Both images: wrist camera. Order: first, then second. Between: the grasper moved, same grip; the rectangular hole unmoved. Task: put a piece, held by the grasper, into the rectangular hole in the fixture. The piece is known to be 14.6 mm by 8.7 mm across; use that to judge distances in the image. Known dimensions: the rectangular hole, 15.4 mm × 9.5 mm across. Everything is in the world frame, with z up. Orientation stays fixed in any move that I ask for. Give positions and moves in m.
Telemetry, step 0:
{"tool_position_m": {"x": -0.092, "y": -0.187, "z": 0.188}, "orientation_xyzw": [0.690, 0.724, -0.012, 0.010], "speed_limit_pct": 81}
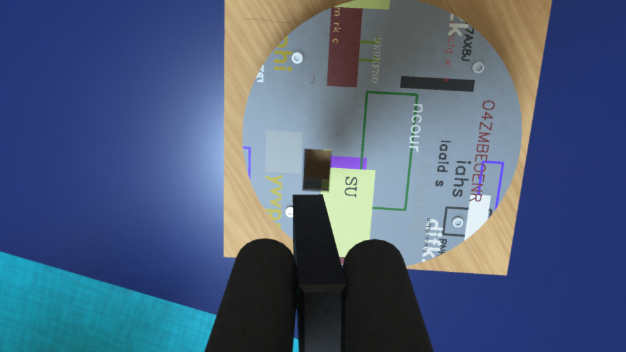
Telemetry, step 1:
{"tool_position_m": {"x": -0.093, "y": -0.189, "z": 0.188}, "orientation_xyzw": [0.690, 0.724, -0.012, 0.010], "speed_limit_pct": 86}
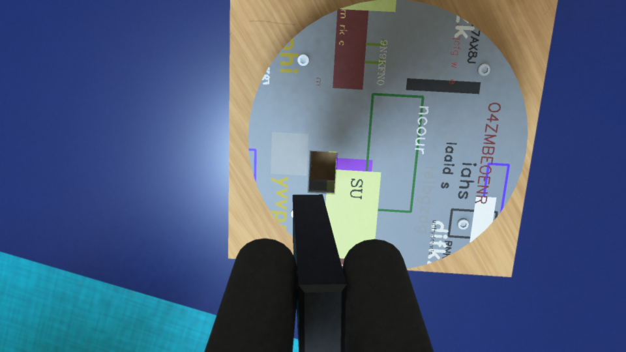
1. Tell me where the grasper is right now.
{"x": -0.093, "y": -0.189, "z": 0.188}

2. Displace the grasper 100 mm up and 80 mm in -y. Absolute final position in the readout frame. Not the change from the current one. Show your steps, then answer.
Now at {"x": -0.093, "y": -0.189, "z": 0.188}
Move by {"x": 0.000, "y": -0.080, "z": 0.100}
x: -0.093 + 0.000 = -0.093
y: -0.189 - 0.080 = -0.269
z: 0.188 + 0.100 = 0.288
Final answer: {"x": -0.093, "y": -0.269, "z": 0.288}

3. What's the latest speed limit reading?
86%
